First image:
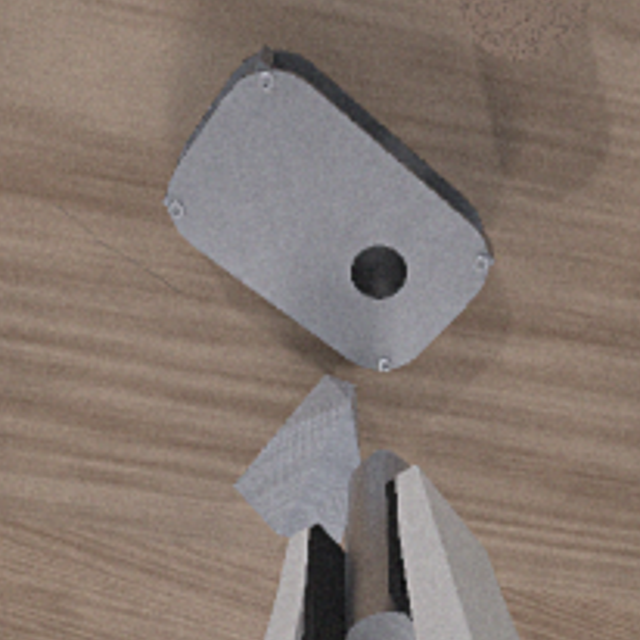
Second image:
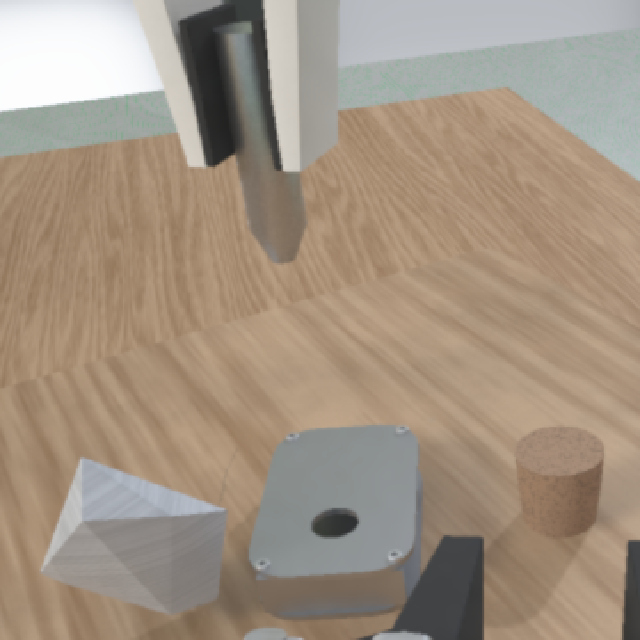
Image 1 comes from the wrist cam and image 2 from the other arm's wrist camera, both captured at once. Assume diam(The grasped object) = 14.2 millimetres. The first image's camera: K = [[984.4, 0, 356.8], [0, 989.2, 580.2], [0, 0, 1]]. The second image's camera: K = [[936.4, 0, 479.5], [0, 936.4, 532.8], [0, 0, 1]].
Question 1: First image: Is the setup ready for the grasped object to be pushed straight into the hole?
Not yet. Tilt the grasped object's rear end 2 deg farther from the camera, pivoting on its tip. Then push it straight in.
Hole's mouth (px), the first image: [379, 272]
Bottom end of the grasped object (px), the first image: [383, 462]
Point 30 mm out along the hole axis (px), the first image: [380, 329]
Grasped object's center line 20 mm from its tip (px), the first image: [385, 524]
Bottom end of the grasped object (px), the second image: [283, 259]
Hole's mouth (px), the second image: [335, 522]
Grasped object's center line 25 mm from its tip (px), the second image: [266, 154]
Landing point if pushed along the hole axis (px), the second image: [335, 522]
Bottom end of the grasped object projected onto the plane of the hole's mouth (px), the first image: [379, 272]
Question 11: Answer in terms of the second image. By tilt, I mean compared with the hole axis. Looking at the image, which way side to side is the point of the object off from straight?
Left
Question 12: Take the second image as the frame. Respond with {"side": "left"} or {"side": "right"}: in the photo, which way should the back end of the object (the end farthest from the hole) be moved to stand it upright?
{"side": "left"}
